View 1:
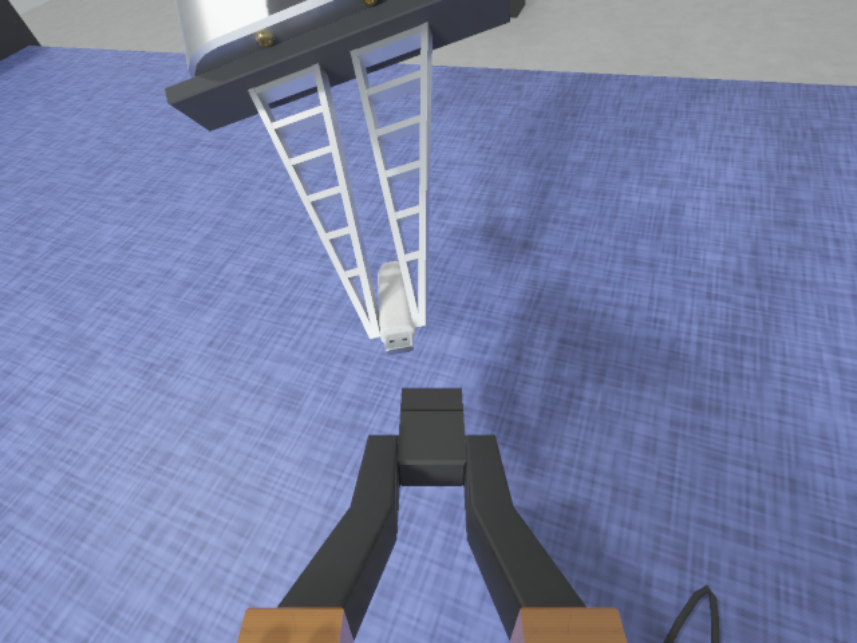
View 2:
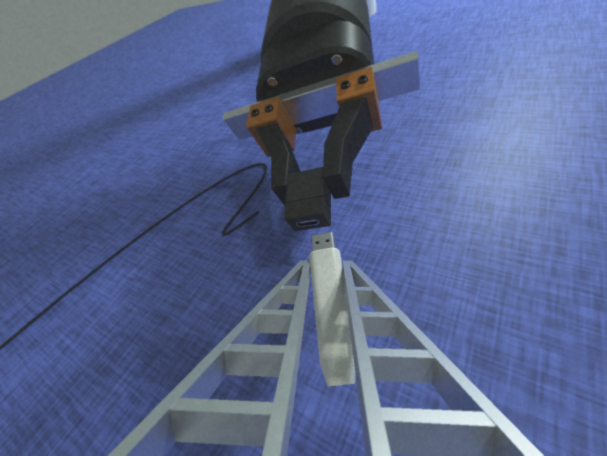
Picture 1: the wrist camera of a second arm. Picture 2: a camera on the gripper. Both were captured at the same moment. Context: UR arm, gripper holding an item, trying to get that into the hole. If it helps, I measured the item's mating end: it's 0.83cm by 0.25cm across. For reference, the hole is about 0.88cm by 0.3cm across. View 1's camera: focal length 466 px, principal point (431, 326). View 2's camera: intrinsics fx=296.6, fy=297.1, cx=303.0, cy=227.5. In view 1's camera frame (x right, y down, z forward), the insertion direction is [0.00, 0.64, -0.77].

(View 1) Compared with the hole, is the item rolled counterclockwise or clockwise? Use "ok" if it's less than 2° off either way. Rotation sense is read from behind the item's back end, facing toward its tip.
clockwise
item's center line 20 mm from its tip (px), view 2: (329, 289)

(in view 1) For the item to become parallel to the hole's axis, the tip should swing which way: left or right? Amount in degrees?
7° left

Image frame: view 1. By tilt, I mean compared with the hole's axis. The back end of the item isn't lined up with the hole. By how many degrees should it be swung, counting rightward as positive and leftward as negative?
+7°
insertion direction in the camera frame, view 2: [0.05, -0.87, 0.48]
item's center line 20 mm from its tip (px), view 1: (395, 310)

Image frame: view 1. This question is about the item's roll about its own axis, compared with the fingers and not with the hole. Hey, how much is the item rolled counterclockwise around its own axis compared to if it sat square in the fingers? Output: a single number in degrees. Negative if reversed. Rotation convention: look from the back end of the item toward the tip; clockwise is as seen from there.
11
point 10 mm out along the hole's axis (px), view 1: (431, 373)
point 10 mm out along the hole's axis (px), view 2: (306, 245)
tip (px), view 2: (322, 234)
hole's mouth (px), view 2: (307, 223)
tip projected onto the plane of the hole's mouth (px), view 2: (322, 208)

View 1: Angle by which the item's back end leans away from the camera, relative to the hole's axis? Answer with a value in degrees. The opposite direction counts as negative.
3
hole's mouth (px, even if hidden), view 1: (431, 399)
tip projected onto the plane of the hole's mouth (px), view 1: (397, 378)

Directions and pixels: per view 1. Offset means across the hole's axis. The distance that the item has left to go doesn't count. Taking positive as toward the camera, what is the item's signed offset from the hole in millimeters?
+8.0 mm

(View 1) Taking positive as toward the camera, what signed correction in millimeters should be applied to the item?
-8.0 mm
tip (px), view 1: (399, 350)

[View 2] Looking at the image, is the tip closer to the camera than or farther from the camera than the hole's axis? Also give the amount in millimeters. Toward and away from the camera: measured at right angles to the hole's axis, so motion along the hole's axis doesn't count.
11.1 mm closer

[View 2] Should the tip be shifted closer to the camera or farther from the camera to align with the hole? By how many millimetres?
11.1 mm farther
